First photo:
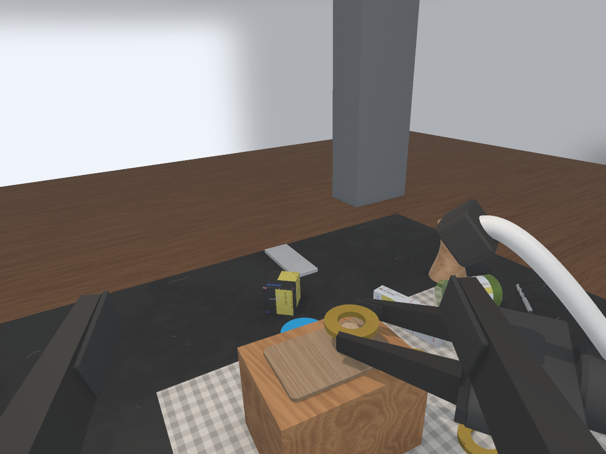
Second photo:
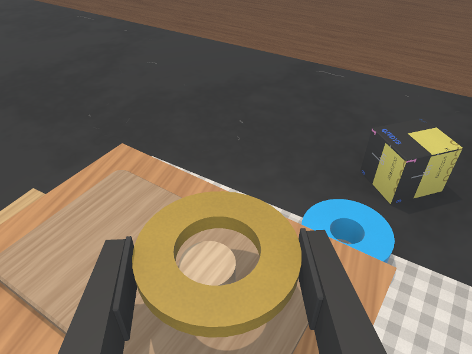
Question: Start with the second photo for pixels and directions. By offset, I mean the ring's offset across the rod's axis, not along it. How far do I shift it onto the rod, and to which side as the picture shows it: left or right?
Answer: 2.9 mm to the left

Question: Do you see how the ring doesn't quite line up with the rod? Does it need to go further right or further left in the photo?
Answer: It needs to go further left.

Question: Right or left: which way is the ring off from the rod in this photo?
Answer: It's off to the right.
